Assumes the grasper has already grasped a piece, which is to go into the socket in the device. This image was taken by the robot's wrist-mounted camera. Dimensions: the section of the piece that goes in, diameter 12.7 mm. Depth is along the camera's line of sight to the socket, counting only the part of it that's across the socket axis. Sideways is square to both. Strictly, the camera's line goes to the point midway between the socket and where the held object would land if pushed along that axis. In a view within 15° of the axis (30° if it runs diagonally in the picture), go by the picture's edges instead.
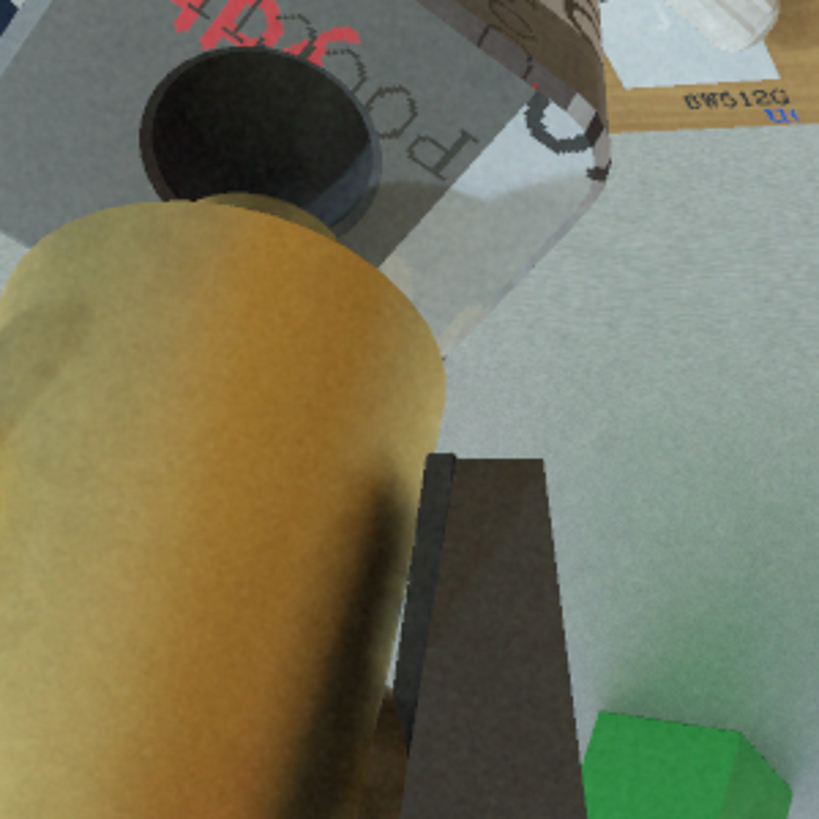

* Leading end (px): [258, 263]
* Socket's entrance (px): [261, 155]
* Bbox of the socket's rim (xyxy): [150, 55, 371, 247]
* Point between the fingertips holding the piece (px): [203, 506]
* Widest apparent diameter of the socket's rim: 225 px
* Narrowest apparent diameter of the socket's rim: 185 px
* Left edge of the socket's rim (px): [151, 122]
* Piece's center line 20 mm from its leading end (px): [188, 499]
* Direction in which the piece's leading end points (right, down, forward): [0.01, -0.72, 0.69]
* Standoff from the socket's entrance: 5.3 mm
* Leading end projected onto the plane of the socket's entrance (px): [269, 221]
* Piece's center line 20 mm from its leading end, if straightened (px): [205, 460]
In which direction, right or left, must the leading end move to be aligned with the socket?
Left
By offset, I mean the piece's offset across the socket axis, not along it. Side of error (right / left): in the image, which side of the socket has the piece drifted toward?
Right
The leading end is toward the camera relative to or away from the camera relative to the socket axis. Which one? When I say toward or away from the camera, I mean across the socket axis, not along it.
Away
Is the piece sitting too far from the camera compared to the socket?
Yes
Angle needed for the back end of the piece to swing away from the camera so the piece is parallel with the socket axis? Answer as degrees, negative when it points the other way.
-10
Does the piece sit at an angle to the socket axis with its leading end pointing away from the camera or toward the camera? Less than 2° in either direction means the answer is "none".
Toward
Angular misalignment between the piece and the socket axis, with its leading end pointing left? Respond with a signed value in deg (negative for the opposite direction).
-1
